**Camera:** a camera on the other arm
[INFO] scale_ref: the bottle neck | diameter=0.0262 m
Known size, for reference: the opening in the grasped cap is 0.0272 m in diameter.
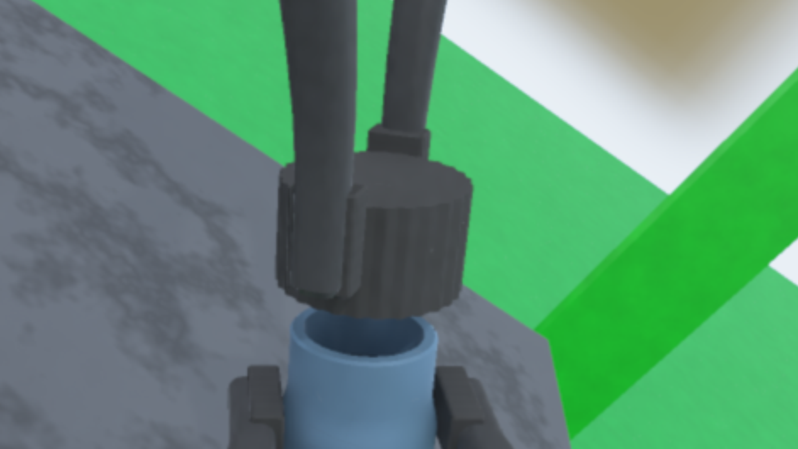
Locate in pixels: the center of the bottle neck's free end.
(363, 329)

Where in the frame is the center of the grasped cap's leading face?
(367, 280)

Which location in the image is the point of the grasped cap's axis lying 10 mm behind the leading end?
(371, 225)

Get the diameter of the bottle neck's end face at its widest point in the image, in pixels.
142

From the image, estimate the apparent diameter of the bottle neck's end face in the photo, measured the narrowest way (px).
61

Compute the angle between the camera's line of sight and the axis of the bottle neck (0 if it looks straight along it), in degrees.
64

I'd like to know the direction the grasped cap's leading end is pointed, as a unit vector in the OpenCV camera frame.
[-0.02, 0.92, 0.39]

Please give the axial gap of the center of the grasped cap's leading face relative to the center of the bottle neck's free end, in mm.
9.5

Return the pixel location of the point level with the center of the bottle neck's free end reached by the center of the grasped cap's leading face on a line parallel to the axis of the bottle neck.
(363, 329)

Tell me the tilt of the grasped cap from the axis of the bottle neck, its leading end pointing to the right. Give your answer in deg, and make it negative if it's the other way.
0
